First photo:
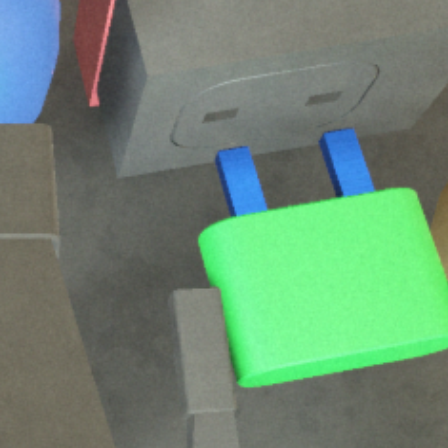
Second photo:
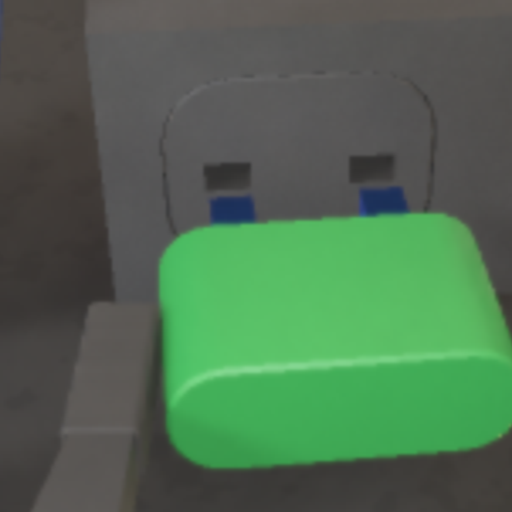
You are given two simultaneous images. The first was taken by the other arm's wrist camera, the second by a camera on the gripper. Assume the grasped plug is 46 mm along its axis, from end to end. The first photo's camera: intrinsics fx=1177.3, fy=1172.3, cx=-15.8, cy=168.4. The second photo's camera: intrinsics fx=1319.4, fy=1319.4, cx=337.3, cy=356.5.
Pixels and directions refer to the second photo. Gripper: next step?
It's lined up and straight, so slide it straight in.
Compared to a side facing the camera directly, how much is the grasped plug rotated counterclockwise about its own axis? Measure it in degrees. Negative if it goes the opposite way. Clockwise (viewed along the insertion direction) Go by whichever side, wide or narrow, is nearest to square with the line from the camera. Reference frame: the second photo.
-10
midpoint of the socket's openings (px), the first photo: [272, 107]
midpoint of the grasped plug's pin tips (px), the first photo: [282, 141]
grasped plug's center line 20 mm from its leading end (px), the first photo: [311, 232]
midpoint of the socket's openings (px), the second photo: [300, 172]
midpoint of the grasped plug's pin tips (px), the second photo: [305, 201]
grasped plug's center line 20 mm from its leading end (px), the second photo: [322, 283]
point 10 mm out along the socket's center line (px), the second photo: [307, 209]
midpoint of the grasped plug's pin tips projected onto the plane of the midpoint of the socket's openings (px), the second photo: [300, 172]
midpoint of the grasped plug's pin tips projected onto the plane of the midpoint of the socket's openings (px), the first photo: [272, 107]
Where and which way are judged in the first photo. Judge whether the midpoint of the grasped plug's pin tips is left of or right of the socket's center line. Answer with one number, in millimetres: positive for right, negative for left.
0.0
